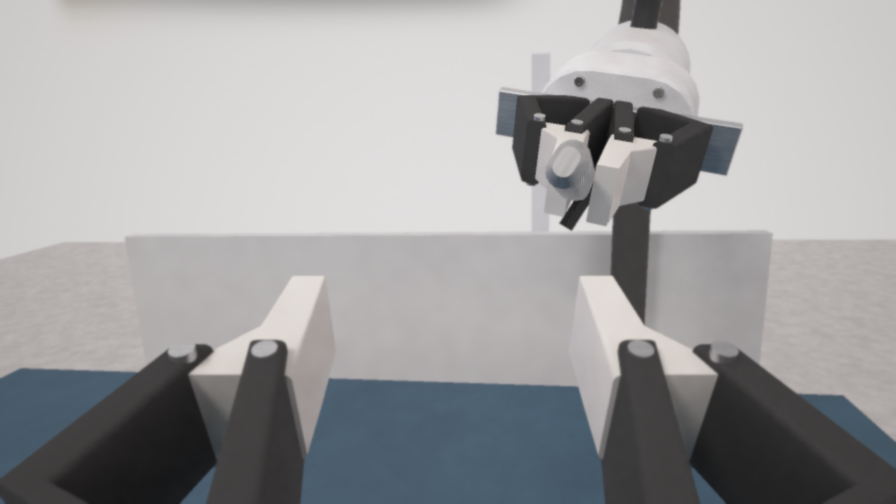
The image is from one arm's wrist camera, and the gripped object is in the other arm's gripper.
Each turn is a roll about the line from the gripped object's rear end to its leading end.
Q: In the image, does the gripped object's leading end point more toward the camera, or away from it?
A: toward

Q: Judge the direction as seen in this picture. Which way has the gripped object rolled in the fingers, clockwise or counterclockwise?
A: clockwise

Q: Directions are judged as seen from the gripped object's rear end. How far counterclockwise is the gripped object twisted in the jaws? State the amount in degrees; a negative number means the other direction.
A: 19

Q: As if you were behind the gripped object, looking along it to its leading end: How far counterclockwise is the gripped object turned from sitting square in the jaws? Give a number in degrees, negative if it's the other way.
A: 19

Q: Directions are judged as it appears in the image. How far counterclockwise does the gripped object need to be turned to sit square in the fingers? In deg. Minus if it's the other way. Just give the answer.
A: 19
